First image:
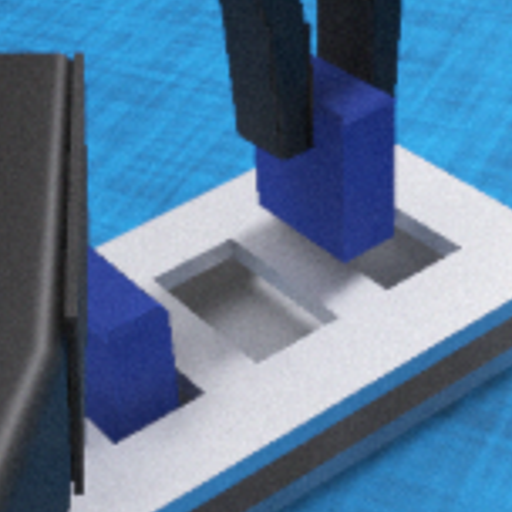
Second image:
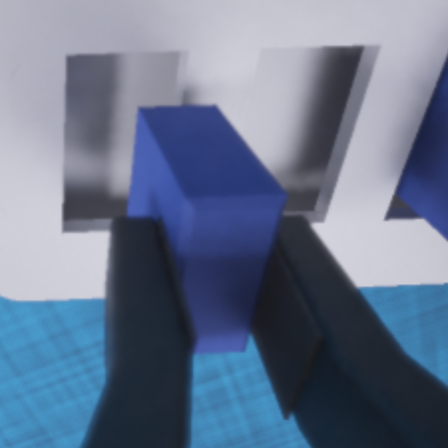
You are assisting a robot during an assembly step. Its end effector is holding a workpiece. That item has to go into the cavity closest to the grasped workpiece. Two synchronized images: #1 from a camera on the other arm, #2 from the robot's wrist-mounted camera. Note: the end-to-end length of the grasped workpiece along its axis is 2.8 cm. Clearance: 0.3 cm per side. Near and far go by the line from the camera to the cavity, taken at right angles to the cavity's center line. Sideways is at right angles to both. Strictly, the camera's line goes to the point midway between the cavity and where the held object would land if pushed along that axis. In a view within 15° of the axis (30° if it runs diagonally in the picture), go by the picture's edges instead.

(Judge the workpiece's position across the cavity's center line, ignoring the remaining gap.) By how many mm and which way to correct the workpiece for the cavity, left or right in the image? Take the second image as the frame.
4.5 mm left
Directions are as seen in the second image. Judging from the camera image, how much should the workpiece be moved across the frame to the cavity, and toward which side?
4.5 mm toward the left
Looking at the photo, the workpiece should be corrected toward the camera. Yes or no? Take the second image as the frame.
Yes
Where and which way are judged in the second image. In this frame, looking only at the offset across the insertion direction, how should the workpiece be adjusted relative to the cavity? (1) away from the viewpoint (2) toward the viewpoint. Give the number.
2
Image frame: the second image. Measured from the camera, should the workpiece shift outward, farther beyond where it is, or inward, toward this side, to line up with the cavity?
Inward
